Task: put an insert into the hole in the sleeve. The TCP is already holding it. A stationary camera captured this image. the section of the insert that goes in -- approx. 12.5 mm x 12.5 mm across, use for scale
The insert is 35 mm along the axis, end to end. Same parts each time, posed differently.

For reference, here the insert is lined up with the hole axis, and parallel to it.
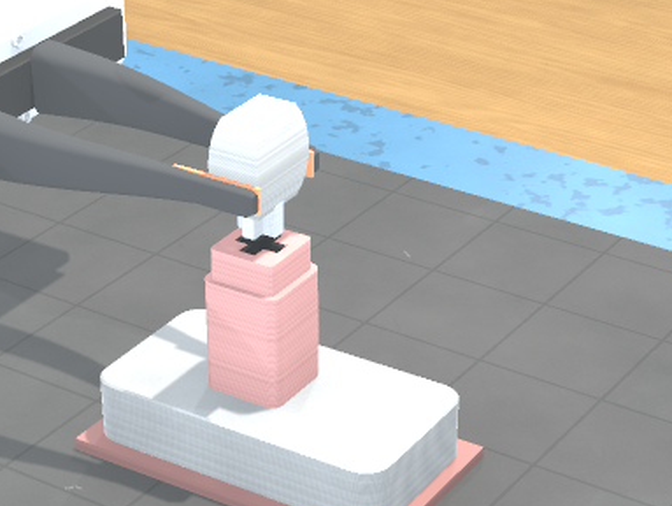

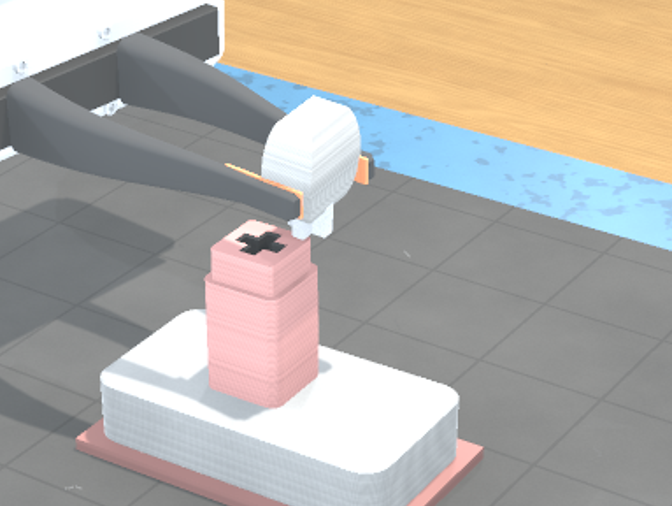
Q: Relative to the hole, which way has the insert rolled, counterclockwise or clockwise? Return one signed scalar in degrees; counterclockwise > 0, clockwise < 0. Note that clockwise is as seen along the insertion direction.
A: 0

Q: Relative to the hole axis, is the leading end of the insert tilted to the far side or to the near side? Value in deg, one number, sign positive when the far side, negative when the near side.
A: 5

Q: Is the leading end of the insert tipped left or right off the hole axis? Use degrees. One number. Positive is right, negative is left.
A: -1

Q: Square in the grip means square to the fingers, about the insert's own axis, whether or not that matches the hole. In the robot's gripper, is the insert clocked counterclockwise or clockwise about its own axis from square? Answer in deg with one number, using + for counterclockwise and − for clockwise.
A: 9

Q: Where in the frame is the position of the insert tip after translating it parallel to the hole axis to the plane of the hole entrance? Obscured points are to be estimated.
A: [309, 235]

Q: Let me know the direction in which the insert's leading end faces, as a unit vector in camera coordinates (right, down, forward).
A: [-0.02, 0.76, 0.65]

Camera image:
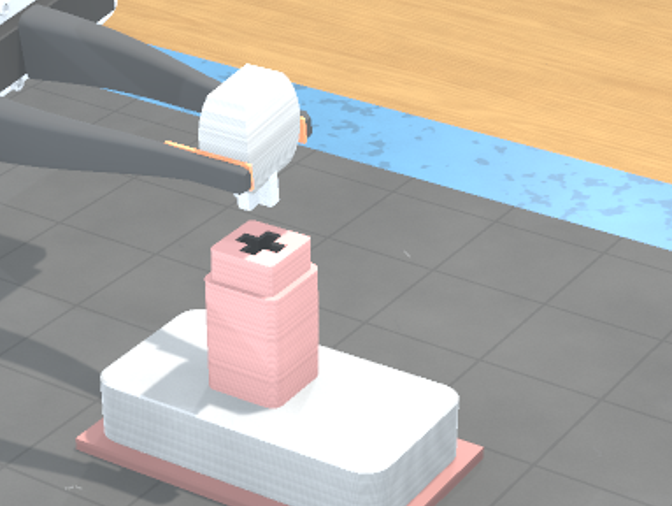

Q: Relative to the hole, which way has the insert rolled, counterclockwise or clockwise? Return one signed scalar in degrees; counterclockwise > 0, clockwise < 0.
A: 0

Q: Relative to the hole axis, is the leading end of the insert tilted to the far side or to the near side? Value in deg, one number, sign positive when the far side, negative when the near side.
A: 6

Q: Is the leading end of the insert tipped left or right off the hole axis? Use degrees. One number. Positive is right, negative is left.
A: 4

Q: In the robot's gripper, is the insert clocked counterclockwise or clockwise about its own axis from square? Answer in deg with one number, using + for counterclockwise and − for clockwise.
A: 0

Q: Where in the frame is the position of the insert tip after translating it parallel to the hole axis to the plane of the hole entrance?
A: [257, 239]

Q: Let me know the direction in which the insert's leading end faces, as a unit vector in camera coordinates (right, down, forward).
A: [0.06, 0.75, 0.66]

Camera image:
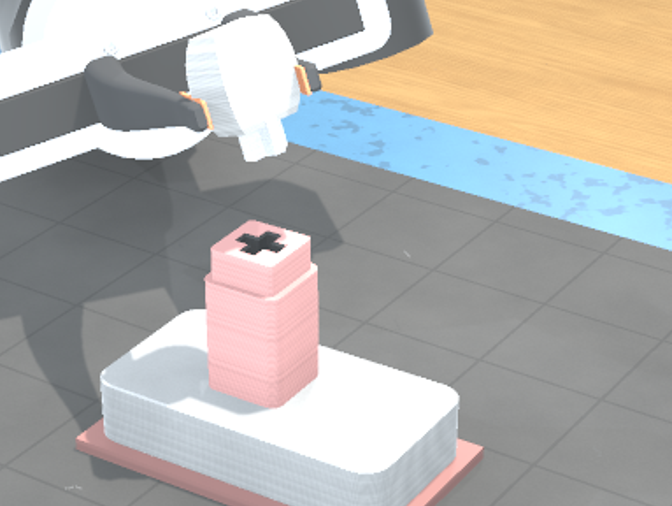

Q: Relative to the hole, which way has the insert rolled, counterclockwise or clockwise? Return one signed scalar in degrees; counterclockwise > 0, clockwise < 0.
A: -15

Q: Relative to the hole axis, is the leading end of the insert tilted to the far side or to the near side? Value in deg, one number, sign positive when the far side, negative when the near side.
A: -14

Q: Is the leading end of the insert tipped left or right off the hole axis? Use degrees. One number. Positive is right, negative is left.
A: 16

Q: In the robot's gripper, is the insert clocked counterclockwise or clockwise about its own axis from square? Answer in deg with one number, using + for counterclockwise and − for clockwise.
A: 25

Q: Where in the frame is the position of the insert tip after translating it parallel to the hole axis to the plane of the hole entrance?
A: [268, 237]

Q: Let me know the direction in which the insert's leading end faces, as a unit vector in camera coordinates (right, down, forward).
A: [0.28, 0.89, 0.36]

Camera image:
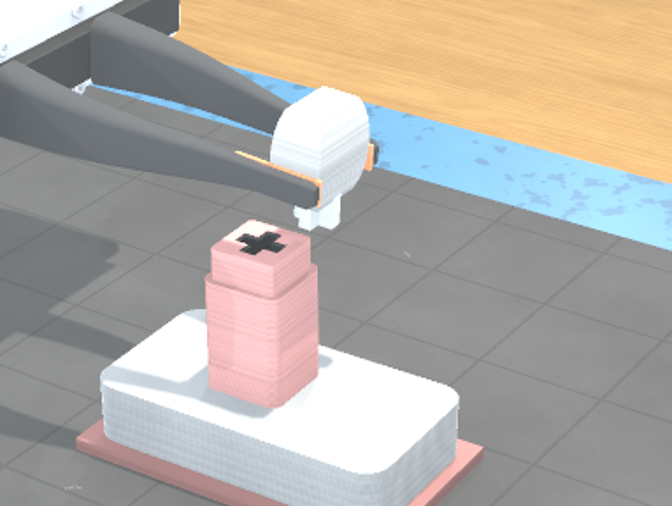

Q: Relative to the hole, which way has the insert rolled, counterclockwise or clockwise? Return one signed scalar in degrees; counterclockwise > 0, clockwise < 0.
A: -1

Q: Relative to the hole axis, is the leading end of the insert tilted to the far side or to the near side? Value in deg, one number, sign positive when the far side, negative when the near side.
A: 1

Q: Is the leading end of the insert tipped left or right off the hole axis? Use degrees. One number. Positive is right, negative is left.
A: -3

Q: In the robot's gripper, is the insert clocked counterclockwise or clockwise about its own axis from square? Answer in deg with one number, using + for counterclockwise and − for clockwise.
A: 0

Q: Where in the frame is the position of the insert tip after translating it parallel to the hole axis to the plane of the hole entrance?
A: [316, 235]

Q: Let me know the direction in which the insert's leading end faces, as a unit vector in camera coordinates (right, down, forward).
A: [-0.05, 0.80, 0.60]

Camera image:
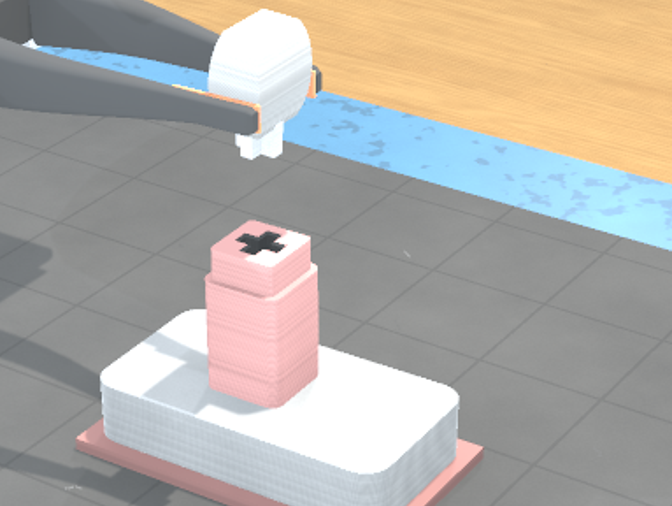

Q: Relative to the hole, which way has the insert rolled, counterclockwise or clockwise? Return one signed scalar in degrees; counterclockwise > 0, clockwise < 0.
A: 0

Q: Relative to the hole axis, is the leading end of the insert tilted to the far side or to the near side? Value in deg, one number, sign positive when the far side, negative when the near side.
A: 2

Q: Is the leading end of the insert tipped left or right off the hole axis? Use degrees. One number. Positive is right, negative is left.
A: -2

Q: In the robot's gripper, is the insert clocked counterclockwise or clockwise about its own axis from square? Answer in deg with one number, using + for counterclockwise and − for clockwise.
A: 0

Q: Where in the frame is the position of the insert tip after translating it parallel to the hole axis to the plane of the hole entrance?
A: [261, 243]

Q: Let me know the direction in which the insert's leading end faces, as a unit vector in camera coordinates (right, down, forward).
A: [-0.04, 0.80, 0.60]

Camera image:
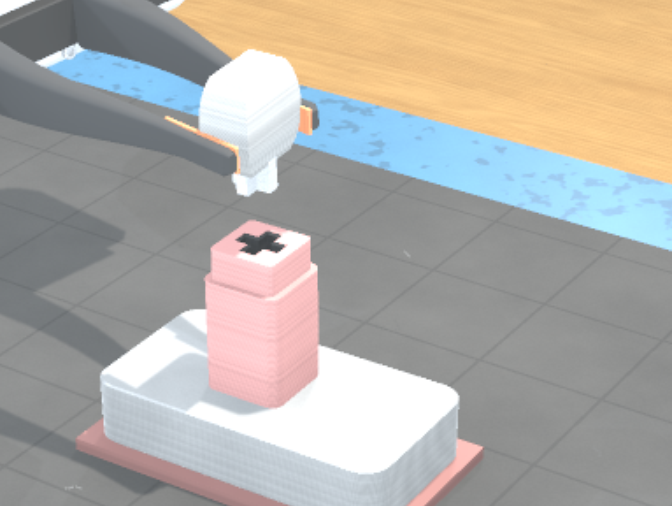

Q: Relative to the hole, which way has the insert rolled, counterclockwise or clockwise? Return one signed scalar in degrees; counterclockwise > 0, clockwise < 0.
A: -1

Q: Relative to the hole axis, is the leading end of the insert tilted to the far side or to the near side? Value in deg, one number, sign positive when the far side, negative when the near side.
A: 3

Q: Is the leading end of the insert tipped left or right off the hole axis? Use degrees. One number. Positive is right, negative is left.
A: 2

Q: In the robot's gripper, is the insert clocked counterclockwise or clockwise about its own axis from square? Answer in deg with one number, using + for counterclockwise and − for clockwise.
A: 10

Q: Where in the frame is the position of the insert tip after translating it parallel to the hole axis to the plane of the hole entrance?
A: [256, 233]

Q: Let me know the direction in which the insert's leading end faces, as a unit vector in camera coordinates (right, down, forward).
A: [0.04, 0.78, 0.63]

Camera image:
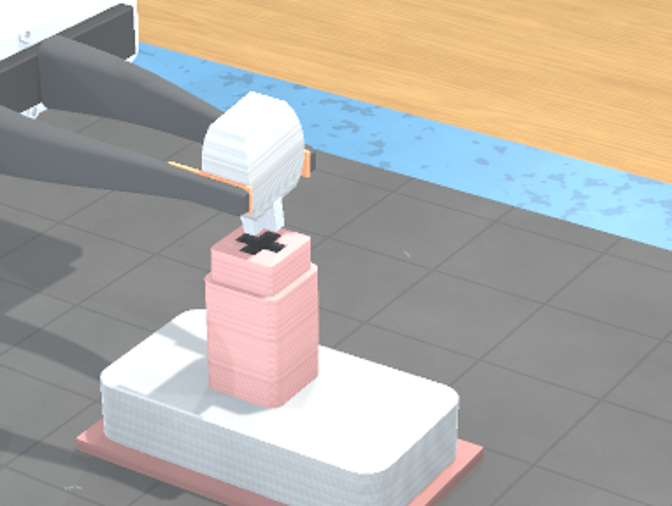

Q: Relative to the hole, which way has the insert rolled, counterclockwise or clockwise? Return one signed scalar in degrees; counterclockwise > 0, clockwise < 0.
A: -3

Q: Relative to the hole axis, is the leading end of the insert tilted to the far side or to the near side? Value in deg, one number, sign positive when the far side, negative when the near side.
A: 8

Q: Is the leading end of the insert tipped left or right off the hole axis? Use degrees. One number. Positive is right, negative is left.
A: 5

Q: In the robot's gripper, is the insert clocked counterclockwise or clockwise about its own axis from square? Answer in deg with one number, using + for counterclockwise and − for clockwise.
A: 0

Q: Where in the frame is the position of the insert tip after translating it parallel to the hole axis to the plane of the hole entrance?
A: [262, 236]

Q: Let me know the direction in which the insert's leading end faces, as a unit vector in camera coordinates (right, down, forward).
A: [0.09, 0.72, 0.69]
